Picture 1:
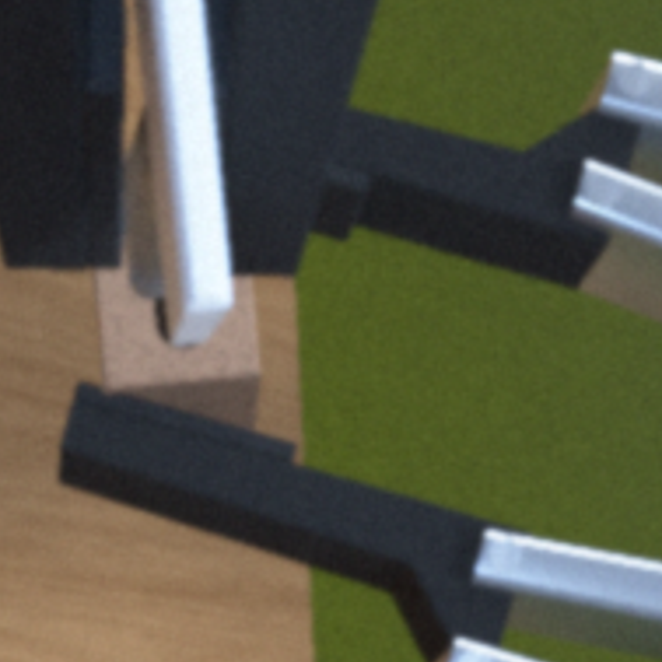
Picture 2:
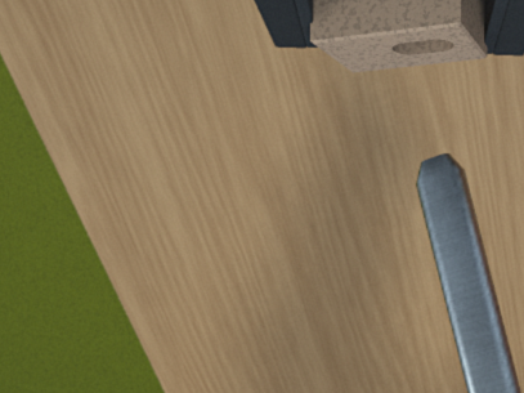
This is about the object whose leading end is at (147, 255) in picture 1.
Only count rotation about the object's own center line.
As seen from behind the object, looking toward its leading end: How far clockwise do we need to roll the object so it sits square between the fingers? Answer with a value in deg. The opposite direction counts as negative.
+8
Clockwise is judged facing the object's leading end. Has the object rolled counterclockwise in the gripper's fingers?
No
